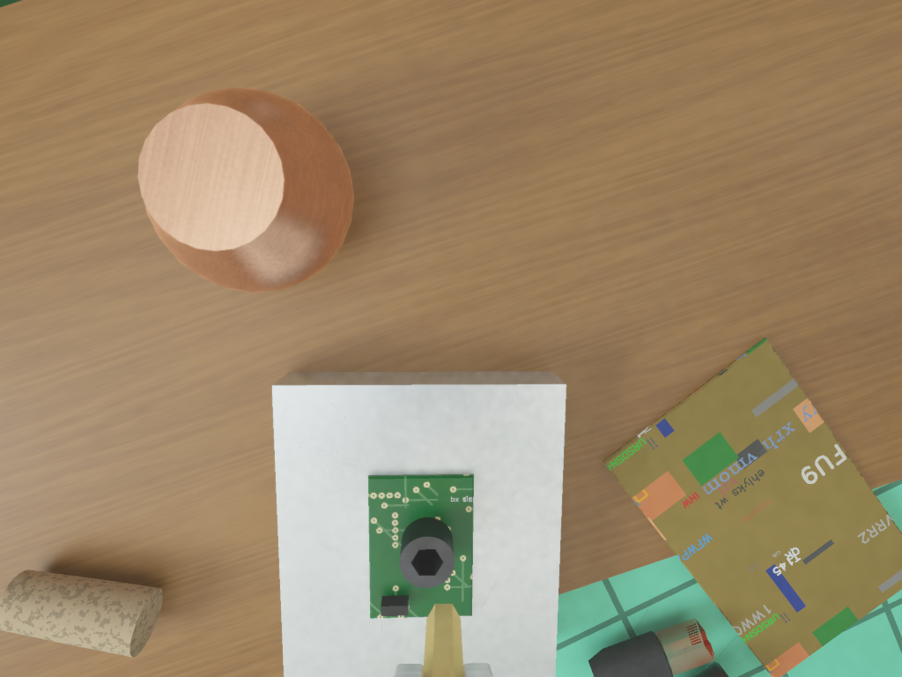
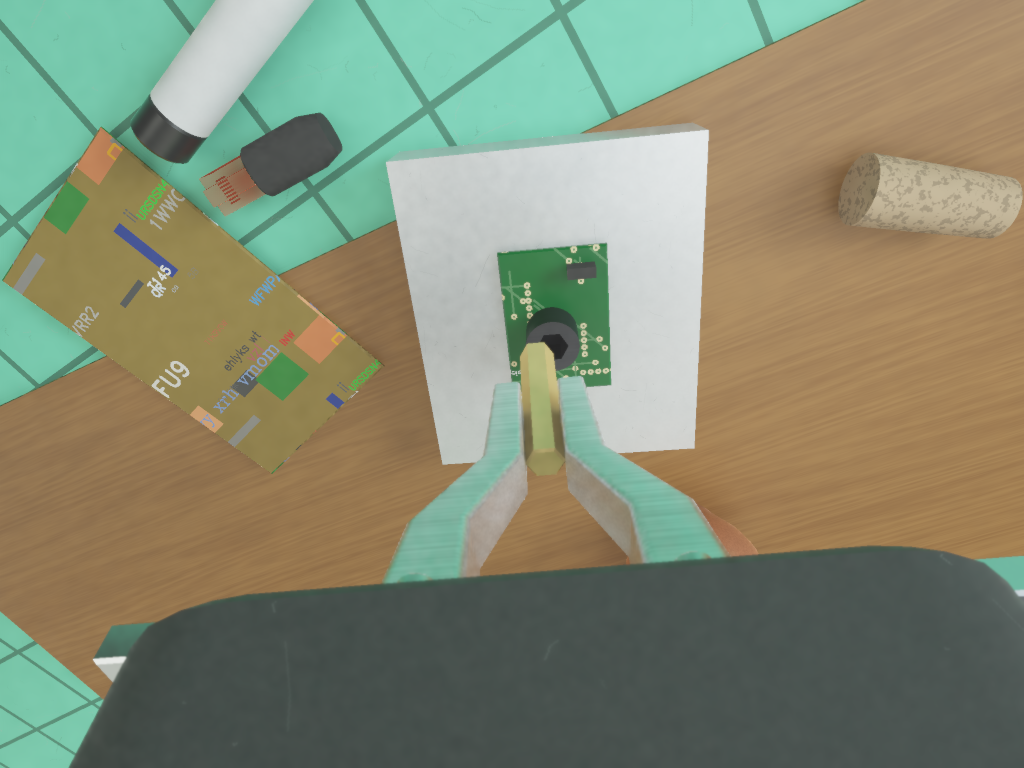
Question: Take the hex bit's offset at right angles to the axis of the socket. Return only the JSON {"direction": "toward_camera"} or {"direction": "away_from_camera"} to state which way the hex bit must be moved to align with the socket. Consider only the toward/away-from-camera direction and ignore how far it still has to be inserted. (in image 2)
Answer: {"direction": "away_from_camera"}
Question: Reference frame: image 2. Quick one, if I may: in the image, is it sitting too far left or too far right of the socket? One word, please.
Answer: left
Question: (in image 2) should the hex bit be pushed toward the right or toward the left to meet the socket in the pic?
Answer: toward the right
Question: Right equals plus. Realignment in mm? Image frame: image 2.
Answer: 4.3 mm
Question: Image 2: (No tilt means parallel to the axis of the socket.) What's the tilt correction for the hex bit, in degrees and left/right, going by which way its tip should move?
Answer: 2.2° right
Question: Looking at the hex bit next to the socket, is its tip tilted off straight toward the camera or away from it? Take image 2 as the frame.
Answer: Its tip is tilted off toward the camera.
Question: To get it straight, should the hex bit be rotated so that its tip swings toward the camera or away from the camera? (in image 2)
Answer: Away from the camera
